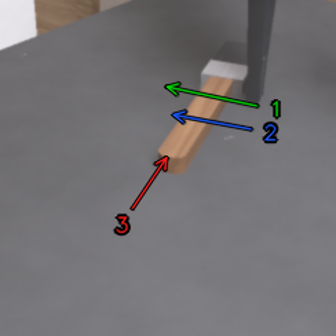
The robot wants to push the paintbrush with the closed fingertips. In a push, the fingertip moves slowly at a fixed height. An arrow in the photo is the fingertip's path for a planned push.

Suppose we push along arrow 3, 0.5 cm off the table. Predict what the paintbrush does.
It slides along with almost no turn.
